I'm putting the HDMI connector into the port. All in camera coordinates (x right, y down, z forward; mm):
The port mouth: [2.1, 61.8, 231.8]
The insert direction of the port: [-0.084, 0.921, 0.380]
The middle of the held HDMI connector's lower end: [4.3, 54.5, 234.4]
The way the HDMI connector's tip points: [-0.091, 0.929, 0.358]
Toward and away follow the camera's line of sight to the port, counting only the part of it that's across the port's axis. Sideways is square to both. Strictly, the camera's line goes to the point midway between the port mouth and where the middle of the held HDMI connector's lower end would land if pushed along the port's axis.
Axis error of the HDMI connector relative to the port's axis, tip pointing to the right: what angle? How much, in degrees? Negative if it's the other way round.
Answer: 0
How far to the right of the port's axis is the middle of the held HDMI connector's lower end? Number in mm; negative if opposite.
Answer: 1.3
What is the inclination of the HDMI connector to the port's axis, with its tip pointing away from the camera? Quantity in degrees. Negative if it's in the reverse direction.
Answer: -1
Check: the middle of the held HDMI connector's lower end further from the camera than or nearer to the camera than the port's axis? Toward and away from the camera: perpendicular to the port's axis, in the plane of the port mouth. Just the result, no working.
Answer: further
